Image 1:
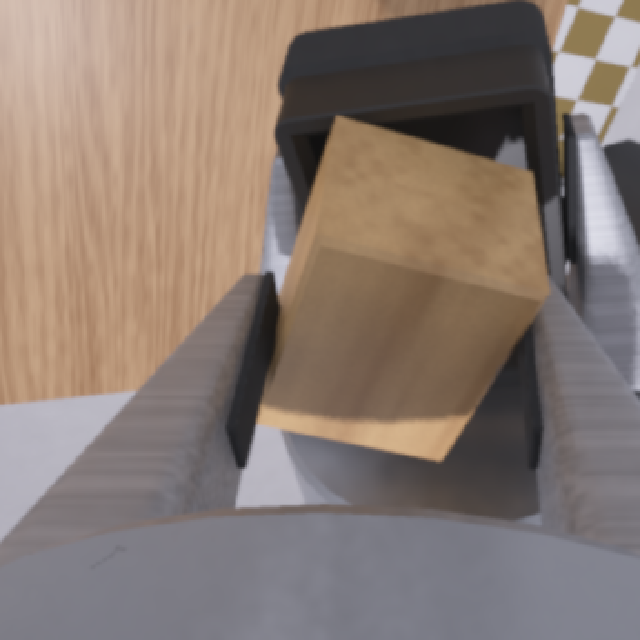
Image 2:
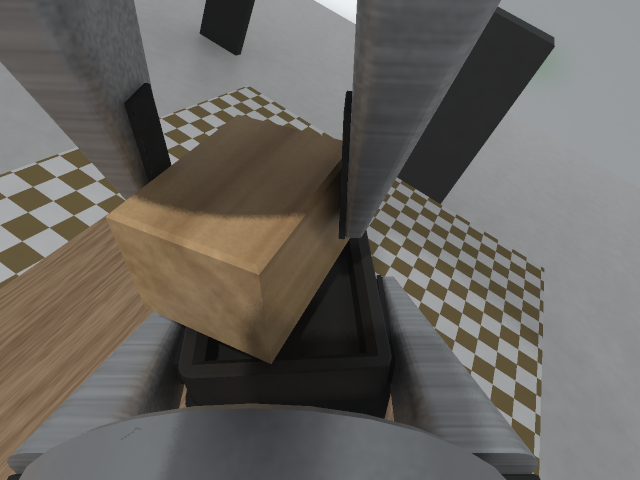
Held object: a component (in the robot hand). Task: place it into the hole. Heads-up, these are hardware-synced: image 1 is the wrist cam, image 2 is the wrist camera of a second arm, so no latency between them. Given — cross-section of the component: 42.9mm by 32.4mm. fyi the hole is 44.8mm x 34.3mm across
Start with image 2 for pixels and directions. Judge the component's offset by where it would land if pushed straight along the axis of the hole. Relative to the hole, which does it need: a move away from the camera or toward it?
toward

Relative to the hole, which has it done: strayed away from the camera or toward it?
away

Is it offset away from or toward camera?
Away

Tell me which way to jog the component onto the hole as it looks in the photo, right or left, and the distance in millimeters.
Right, 6.7 millimeters

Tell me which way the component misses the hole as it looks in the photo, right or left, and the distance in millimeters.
Left, 6.7 millimeters

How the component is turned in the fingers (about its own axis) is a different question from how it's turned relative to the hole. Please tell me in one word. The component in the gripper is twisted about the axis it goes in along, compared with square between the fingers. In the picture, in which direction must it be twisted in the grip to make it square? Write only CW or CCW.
CCW

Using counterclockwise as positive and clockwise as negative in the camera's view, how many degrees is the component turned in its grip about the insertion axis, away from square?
-20°

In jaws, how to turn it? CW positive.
-20°

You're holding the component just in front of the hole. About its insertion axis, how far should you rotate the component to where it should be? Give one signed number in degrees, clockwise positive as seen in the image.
-29°
